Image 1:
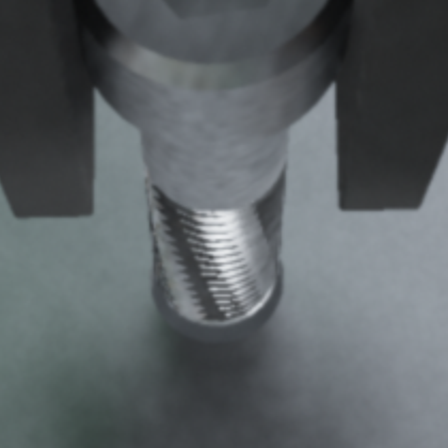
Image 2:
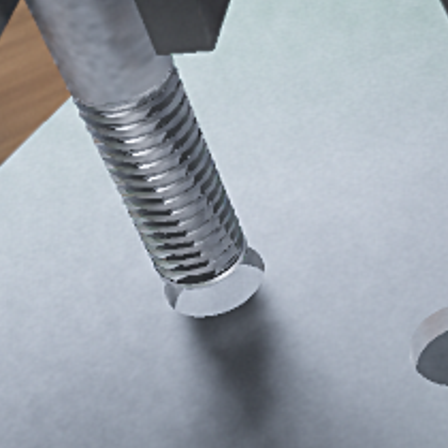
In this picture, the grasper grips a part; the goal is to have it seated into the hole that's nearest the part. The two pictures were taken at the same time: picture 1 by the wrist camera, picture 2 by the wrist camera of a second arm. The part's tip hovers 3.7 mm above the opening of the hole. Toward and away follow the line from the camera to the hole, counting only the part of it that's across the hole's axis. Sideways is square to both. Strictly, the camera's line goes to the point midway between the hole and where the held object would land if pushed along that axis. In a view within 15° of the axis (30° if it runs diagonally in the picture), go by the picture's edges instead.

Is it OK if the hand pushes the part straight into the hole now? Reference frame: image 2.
Yes. It's lined up and straight, so slide it straight in.
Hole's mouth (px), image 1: (216, 278)
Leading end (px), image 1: (216, 269)
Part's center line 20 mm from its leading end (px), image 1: (215, 172)
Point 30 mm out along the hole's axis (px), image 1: (215, 130)
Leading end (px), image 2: (203, 258)
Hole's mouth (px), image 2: (214, 278)
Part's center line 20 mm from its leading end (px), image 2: (138, 114)
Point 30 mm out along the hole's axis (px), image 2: (116, 58)
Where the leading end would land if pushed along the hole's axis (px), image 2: (213, 281)
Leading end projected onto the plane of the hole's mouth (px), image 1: (216, 284)
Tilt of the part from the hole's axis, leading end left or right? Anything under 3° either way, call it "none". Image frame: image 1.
none
